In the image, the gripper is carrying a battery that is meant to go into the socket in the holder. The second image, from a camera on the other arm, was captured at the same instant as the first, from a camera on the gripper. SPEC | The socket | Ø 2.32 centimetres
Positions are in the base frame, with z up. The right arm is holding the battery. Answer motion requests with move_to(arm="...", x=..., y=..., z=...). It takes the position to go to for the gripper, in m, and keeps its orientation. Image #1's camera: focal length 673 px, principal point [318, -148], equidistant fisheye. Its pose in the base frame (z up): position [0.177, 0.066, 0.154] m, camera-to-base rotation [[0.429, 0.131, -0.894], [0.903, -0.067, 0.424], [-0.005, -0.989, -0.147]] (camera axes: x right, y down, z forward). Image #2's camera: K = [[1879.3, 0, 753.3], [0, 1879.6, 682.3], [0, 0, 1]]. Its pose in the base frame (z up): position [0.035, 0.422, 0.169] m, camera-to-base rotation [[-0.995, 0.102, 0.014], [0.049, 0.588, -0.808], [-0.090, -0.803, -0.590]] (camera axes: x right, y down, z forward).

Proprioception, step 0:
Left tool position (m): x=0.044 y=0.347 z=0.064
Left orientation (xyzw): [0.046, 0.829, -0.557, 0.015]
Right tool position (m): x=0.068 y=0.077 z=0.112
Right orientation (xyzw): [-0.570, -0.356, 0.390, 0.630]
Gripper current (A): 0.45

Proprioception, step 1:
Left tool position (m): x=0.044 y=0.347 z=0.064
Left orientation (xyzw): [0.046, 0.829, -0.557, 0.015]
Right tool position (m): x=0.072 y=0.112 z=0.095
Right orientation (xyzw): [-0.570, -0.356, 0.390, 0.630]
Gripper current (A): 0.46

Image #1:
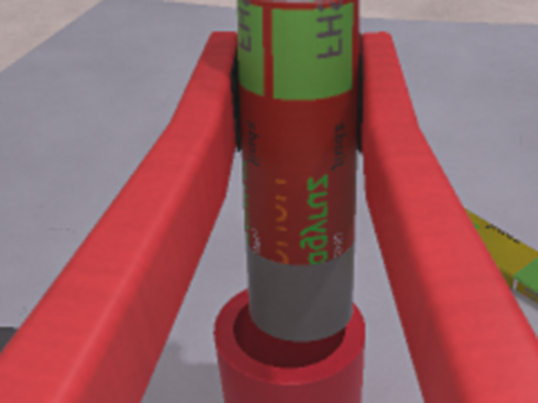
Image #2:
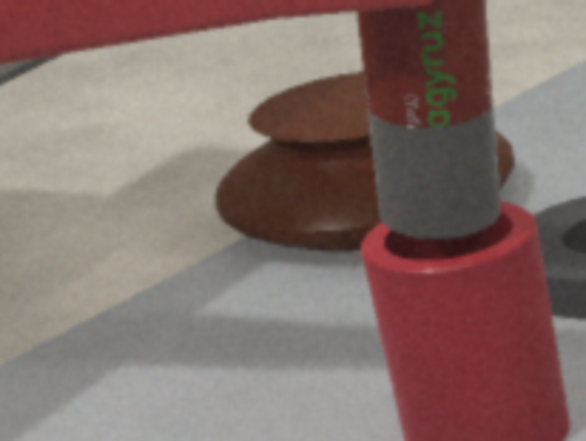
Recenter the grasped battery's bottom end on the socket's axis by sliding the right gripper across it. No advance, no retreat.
move_to(arm="right", x=0.072, y=0.109, z=0.095)
